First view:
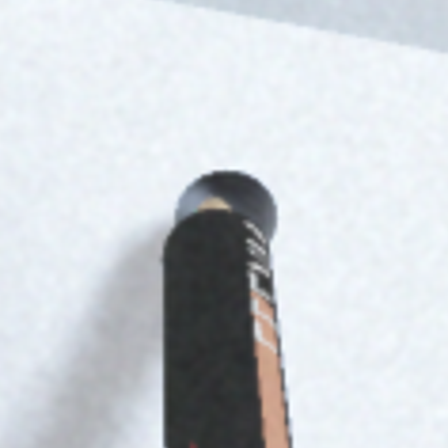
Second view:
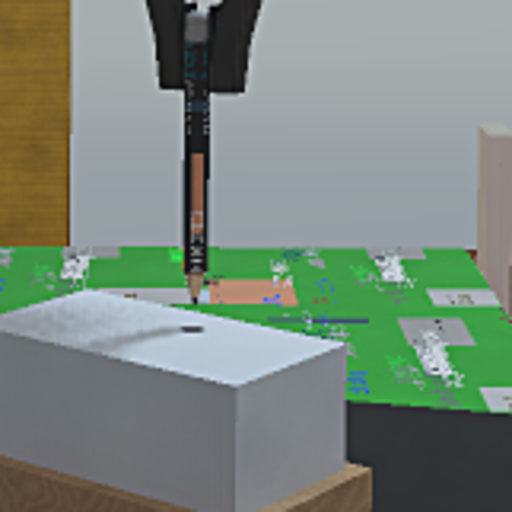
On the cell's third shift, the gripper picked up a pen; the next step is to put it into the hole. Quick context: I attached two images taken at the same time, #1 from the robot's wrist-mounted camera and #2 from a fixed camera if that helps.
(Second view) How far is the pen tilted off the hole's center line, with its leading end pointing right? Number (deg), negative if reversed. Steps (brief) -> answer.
Leading end at [194, 305]
50 mm back along its center line: [196, 146]
If it were straight, that would be at [196, 146]
The difference has a component of 0.1 px right
At about 3.22 px/mm, that's 0.1 / 3.22 = 0.0 mm
Its tail end leans asin(0.0 / 50) = 0° that way
So: 0
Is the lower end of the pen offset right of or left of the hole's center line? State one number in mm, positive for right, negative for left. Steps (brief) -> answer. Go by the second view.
Leading end at [194, 305], hole at [191, 329]
Gap along the axis ≈ 6.3 mm
Pushed straight in, it lands at [194, 325]
Its miss has a component of 2.7 px right
Scale that way ≈ 3.21 px/mm
Offset = 2.7 / 3.21 = 0.8 mm
So: 0.8
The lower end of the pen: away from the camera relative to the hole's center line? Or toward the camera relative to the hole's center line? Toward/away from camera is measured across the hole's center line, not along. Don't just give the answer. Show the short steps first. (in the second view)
The second view: leading end at [194, 305], hole at [191, 329]
The first view: leading end at [212, 198], hole at [226, 218]
Let g be the gap along the axis, d the offset away from the second view's camera, and s the offset to the right in the second view
s ≈ 0.8 mm
In the second view it looks 7.2 mm out along the axis: 0.96 g + 0.26 d = 7.2
In the first view it looks -1.6 mm out along the axis: 0.4 g - 0.85 d - 0.35 s = -1.6
Solving: g = 6.3 mm, d = 4.5 mm
So: Away
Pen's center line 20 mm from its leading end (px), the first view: [219, 313]
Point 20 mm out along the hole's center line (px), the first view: [234, 329]
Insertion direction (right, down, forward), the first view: [0.00, -0.26, 0.96]
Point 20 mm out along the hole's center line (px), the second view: [192, 265]
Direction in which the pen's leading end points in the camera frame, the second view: [-0.01, 1.00, 0.08]
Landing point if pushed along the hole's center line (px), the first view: [210, 167]
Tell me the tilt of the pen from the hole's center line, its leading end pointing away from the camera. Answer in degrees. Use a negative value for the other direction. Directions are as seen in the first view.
0
